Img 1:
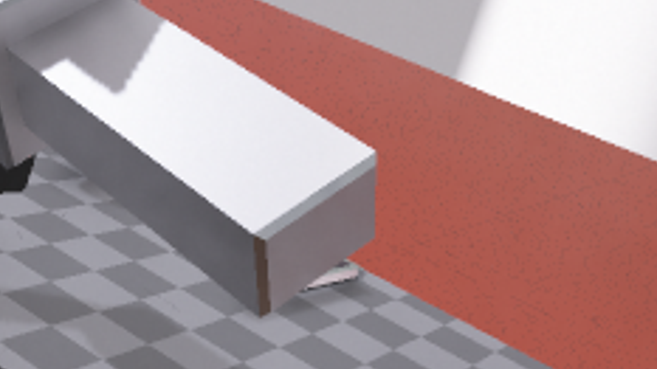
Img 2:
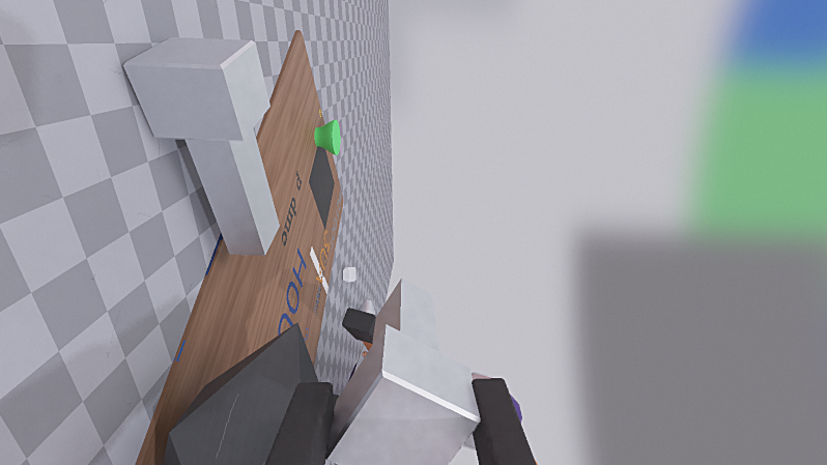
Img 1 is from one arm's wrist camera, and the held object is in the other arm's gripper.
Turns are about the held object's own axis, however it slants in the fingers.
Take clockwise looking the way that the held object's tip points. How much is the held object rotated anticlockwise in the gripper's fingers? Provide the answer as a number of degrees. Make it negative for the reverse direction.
-31
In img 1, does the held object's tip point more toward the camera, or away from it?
toward
